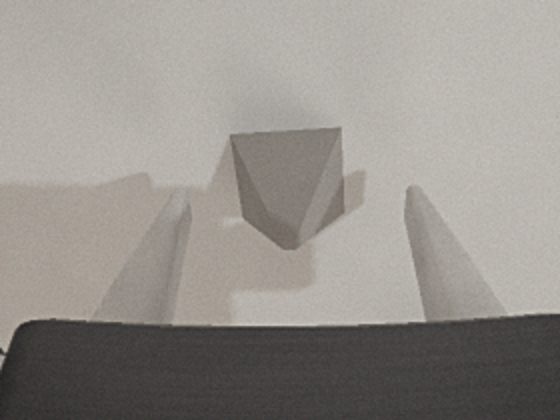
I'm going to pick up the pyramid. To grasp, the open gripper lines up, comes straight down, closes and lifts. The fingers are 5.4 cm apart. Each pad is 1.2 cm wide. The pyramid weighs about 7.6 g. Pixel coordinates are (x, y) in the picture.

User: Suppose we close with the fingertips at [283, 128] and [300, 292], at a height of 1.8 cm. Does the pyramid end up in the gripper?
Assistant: Yes.
